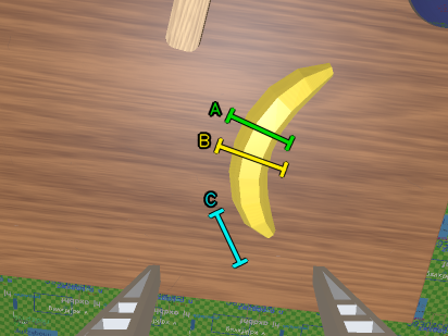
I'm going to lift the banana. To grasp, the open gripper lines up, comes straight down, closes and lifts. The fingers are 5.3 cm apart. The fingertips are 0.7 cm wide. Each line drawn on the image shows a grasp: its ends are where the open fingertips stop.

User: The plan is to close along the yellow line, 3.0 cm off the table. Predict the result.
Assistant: The fingers miss it, and close on air.
